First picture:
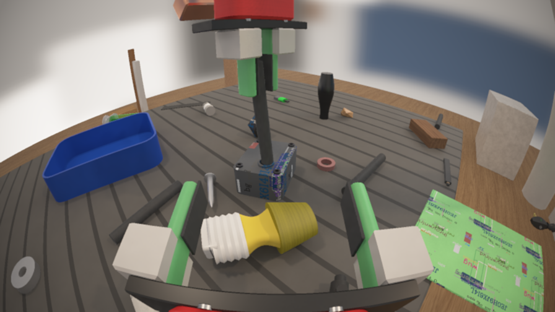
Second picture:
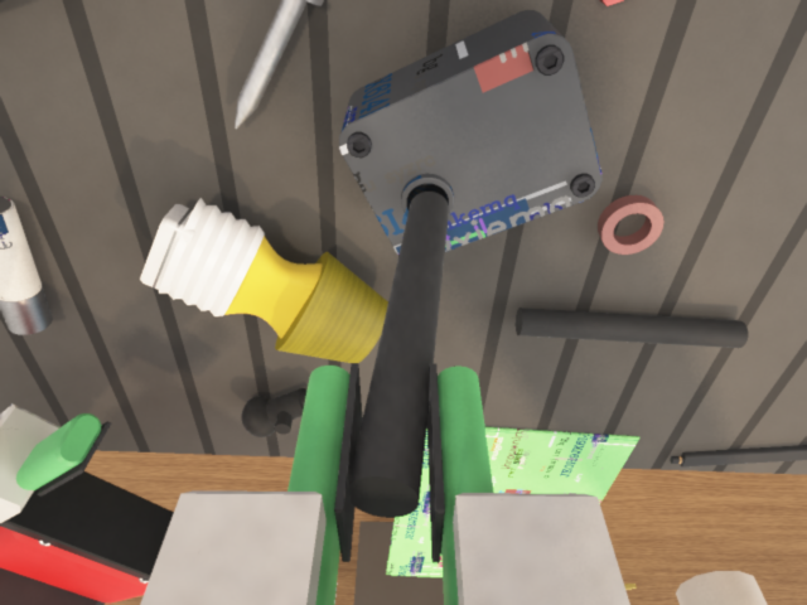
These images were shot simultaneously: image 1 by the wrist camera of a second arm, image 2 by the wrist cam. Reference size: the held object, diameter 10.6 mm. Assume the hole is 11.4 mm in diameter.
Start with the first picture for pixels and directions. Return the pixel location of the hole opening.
(265, 161)
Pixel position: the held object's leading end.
(267, 161)
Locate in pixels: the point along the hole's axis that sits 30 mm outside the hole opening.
(264, 130)
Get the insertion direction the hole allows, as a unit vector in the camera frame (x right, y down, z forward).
[0.01, 0.86, 0.52]
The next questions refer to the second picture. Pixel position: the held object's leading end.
(429, 209)
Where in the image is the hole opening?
(427, 202)
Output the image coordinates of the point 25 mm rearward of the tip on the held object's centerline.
(420, 261)
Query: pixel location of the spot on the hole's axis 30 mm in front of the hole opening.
(431, 267)
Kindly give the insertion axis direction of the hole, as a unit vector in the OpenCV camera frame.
[0.01, -0.63, 0.78]
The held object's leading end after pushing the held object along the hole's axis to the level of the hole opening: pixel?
(429, 208)
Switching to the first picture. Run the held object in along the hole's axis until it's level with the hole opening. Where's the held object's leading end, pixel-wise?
(267, 161)
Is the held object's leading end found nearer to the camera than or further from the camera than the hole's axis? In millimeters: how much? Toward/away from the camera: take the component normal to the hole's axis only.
1 mm nearer
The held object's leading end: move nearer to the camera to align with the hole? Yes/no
No
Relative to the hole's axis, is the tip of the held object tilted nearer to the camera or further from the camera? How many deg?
4° further
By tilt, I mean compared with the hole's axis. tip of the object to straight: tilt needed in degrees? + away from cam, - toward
-4°
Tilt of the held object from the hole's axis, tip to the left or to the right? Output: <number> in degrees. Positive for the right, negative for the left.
+5
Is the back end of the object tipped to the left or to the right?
left
